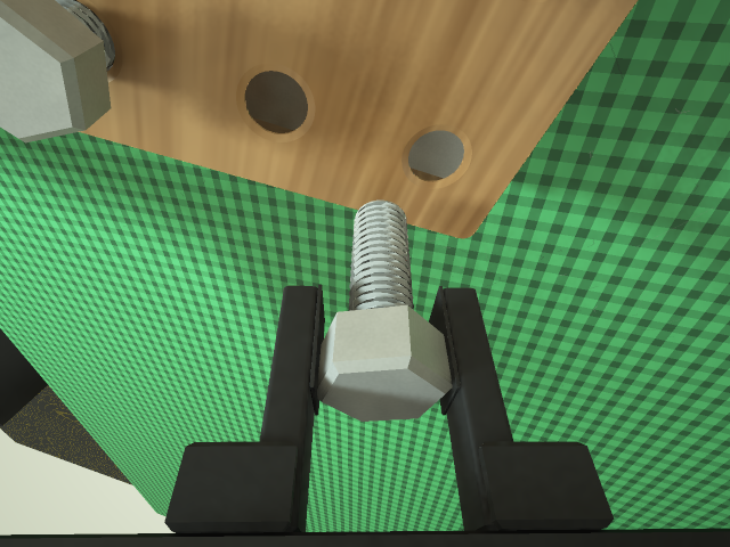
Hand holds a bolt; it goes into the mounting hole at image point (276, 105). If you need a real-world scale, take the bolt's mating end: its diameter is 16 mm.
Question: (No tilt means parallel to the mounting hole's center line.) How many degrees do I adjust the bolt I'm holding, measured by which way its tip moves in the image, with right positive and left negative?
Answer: -2°

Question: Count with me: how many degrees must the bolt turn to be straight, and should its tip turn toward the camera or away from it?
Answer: 2 degrees, away from the camera.

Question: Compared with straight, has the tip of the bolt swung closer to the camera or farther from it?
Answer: closer

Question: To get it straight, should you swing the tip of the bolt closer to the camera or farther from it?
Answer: farther

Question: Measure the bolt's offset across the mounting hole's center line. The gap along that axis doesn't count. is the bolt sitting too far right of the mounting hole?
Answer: yes

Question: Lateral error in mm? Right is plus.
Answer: 32.0 mm

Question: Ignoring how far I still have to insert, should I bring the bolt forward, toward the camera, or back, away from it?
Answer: I should bring it forward.
